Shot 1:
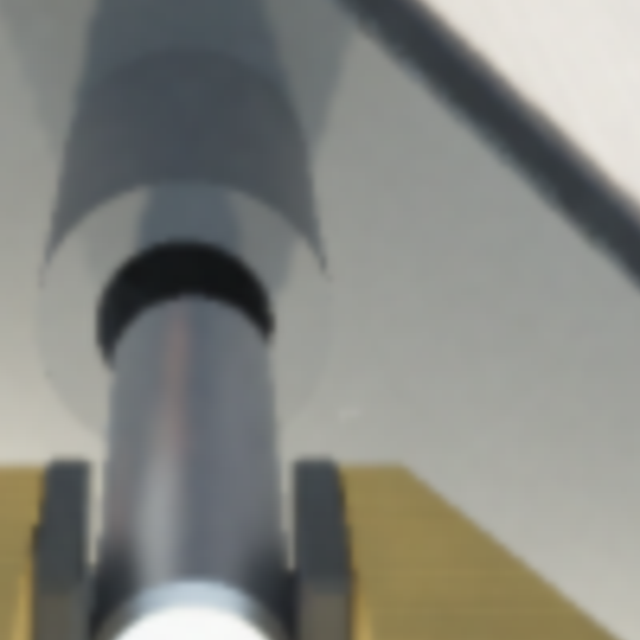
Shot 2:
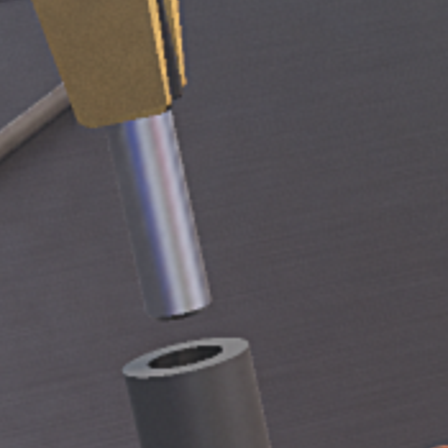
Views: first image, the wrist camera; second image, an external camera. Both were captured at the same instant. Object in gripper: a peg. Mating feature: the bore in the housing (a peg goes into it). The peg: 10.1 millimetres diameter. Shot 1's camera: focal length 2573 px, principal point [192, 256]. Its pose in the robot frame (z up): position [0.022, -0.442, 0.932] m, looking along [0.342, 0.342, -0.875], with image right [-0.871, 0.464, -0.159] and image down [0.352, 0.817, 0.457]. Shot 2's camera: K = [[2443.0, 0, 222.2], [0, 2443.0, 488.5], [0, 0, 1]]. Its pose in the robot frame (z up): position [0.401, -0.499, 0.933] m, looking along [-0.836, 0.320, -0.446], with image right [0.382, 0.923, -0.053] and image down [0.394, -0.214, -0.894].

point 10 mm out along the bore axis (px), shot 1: [184, 378]
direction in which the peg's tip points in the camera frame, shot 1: [0.00, -0.31, 0.95]
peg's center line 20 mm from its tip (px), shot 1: [192, 493]
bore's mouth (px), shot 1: [184, 325]
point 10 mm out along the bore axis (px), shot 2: [171, 293]
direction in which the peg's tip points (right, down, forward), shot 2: [0.20, 0.94, 0.28]
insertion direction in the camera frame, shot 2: [0.21, 0.94, 0.27]

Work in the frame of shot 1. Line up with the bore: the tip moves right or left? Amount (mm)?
0.5 mm left
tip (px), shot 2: [180, 313]
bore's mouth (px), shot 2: [185, 356]
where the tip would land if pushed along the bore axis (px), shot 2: [189, 355]
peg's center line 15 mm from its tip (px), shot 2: [159, 216]
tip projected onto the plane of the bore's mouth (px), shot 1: [192, 333]

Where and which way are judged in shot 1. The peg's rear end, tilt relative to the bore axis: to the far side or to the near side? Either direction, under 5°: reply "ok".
ok

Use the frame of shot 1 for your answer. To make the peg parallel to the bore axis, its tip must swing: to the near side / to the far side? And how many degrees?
0°
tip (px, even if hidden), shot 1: [192, 368]
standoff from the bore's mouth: 6.7 mm

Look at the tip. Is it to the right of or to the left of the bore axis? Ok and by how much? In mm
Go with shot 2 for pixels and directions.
0.7 mm right

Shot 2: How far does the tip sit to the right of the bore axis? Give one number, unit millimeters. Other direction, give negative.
0.7

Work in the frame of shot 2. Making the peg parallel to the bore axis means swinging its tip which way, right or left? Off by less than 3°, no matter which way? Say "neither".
neither
